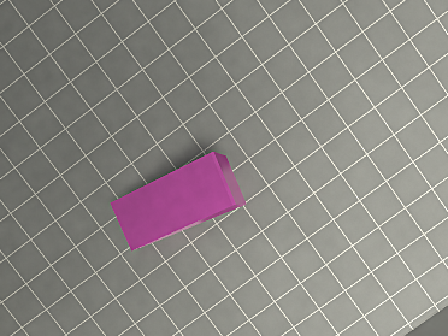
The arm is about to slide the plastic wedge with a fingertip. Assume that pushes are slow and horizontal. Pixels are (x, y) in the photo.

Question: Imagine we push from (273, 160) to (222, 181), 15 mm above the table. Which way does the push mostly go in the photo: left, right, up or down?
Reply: left

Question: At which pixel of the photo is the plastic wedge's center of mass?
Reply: (189, 197)

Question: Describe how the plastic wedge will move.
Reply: It slides along with almost no turn.
